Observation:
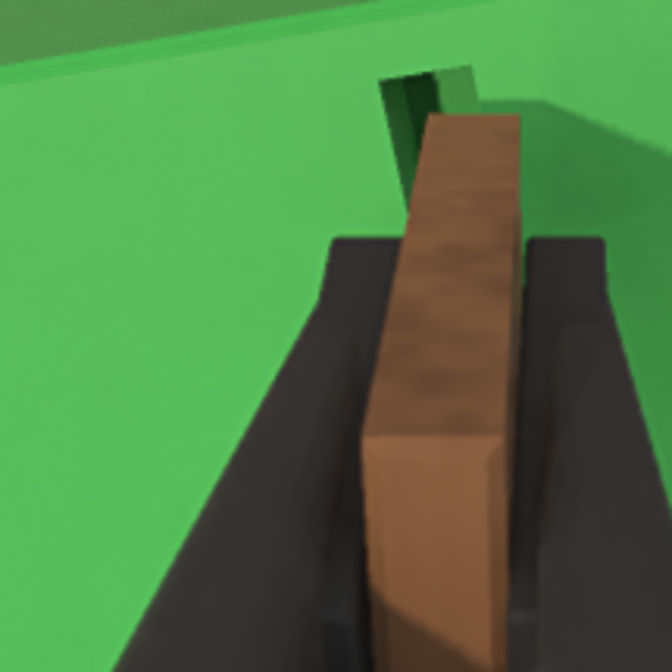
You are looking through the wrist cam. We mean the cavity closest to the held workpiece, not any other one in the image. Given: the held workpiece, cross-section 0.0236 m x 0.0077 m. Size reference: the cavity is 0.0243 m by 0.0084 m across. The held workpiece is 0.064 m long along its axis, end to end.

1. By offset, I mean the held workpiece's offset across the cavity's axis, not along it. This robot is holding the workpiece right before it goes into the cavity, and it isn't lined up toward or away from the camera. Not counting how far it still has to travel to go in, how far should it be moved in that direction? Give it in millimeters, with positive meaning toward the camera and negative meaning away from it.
+1 mm
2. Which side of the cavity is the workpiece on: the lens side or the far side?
the far side
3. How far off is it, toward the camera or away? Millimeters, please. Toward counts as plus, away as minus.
-1 mm
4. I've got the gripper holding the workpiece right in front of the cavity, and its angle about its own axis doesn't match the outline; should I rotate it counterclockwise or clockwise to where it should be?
Rotate it 10° counterclockwise.
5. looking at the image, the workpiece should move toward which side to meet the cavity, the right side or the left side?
the left side
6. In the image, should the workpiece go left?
Yes
